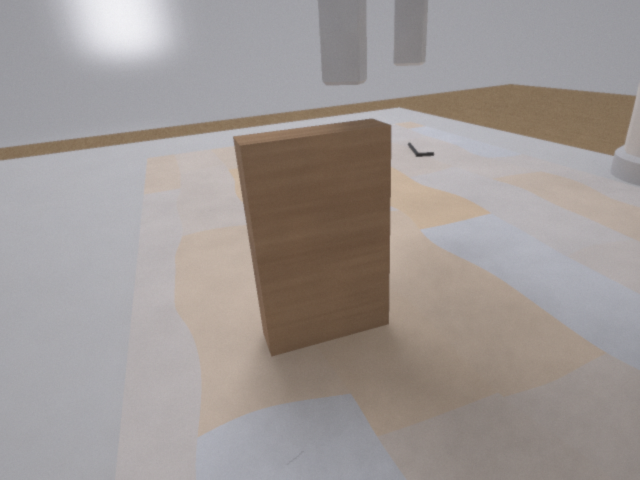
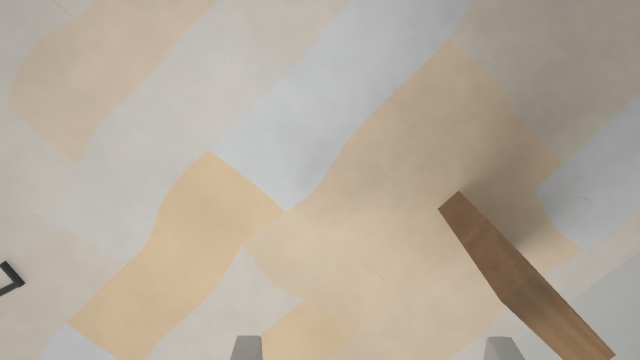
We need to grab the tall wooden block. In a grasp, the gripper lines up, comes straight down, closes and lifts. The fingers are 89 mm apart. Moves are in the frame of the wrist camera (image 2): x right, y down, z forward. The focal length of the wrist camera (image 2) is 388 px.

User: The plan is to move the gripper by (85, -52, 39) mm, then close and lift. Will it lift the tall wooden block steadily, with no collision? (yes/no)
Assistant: no

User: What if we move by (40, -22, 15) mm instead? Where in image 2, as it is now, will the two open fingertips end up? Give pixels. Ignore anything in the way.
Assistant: (358, 285) and (559, 286)
